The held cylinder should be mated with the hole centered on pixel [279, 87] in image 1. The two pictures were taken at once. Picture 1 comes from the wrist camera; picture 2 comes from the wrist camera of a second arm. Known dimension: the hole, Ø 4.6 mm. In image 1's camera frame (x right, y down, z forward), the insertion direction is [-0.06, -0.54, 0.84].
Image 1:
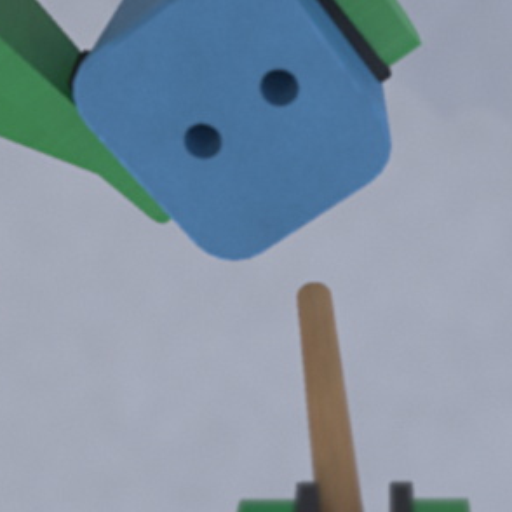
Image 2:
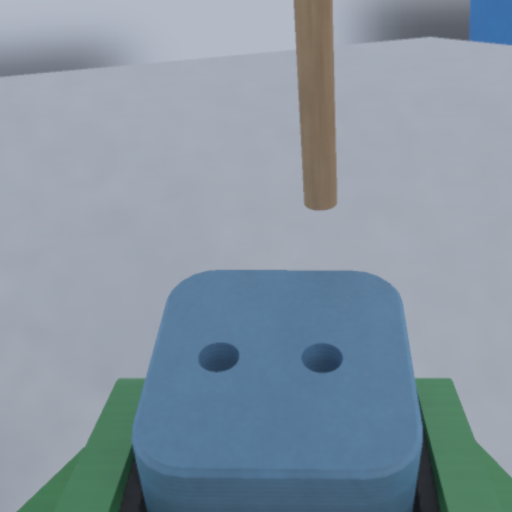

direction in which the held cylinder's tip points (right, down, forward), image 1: [-0.13, -0.55, 0.82]
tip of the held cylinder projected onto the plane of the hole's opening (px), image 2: [320, 240]
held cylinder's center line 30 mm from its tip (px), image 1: [333, 454]
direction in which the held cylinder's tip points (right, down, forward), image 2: [0.05, 0.85, 0.52]
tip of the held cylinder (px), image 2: [320, 202]
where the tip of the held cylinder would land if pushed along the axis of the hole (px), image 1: [314, 272]
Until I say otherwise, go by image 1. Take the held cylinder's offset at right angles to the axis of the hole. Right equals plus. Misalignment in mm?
5 mm
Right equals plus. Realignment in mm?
-5 mm
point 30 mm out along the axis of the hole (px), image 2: [194, 109]
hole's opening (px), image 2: [218, 356]
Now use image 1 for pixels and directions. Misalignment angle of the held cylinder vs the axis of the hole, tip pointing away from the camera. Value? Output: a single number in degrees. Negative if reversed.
-1
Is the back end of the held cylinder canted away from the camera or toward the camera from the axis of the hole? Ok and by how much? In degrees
away, 1°
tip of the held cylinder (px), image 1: [314, 296]
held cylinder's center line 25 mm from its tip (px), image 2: [313, 10]
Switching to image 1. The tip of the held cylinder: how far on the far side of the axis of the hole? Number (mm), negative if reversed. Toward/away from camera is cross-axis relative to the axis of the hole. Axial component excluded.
25
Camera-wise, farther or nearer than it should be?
Farther
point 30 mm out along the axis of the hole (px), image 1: [267, 198]
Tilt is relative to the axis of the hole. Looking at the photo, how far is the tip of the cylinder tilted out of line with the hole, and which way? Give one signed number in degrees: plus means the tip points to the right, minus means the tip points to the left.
-4°
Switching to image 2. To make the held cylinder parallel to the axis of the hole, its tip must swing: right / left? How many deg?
left, 2°
